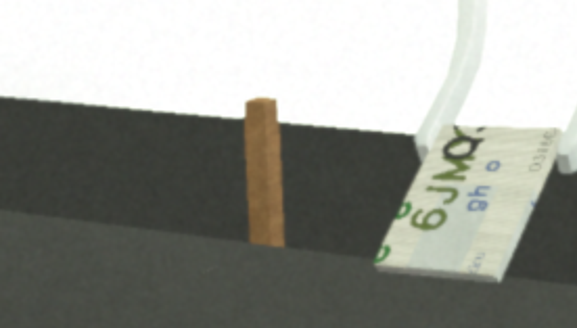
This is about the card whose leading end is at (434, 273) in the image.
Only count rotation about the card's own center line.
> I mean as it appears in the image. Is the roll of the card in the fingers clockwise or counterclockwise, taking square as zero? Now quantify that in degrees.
counterclockwise, 6.9 degrees

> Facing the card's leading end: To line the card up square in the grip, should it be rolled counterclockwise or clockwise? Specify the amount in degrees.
clockwise, 6.9 degrees
